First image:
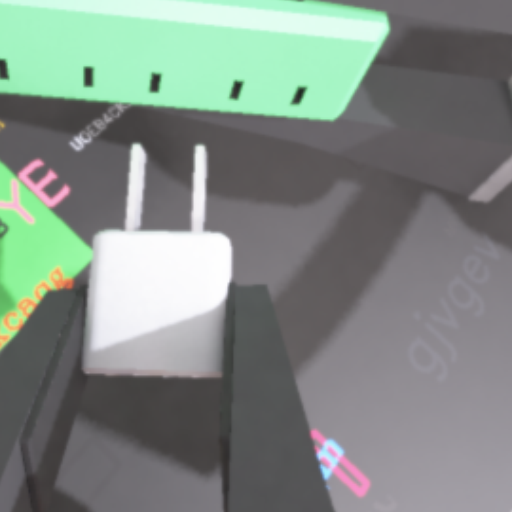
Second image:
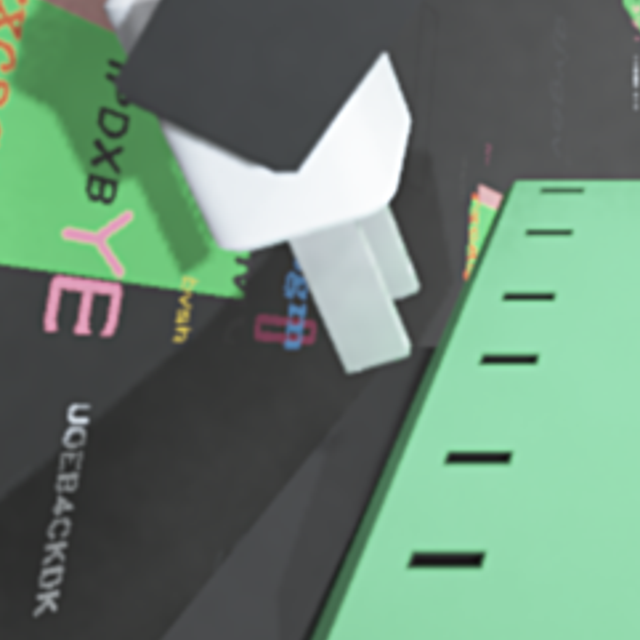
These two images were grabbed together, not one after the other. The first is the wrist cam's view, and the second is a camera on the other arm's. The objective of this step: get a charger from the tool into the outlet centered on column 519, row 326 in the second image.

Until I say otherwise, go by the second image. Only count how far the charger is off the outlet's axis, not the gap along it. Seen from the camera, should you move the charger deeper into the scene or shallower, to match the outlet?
Deeper
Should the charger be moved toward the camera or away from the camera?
away from the camera
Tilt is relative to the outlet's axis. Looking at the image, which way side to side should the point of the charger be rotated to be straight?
Left
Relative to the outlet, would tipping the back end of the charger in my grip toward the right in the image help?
Yes
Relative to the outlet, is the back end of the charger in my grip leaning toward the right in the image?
No
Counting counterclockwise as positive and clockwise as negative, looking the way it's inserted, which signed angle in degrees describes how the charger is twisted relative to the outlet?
13°
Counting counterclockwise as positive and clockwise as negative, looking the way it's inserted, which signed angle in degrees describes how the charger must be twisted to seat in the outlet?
-13°
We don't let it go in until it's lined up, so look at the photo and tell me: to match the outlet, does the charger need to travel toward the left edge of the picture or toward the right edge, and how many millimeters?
Toward the right edge, 14.7 mm
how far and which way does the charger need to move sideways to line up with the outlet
14.7 mm right
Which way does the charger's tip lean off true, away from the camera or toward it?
Toward
